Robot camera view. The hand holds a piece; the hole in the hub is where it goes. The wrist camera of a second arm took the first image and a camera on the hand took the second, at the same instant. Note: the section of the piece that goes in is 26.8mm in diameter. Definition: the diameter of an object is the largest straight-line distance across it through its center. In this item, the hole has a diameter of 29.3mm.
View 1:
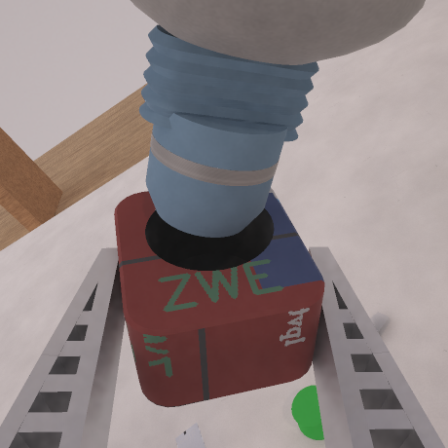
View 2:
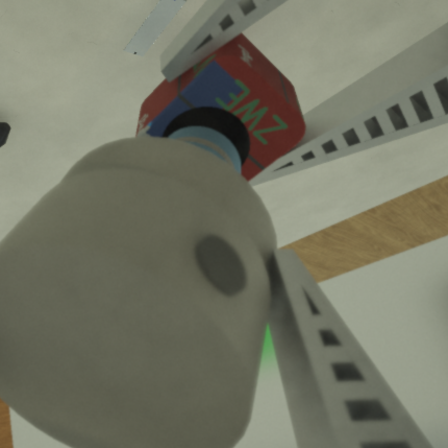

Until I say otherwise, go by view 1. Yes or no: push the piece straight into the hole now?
No. Tilt the piece's back end 13° left and 6° towards the camera, pivoting on its tip. Shift the piece 1.6 mm right and 2.0 mm towards the camera. Then guide it straight in.

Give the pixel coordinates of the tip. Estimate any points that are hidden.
[201, 211]

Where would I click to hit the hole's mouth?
[209, 226]

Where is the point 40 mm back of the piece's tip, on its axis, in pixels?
[242, 24]

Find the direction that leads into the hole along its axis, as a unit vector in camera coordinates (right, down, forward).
[0.02, 0.77, 0.63]

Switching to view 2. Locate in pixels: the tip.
[202, 158]

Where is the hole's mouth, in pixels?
[204, 147]

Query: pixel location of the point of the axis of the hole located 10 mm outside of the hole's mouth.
[205, 164]

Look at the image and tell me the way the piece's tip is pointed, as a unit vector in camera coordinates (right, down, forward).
[0.32, -0.55, 0.77]

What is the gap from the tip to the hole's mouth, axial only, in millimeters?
2.9 mm

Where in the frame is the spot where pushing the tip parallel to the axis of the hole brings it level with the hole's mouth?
[202, 153]

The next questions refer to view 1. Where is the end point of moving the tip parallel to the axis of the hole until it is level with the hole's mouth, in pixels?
[202, 221]
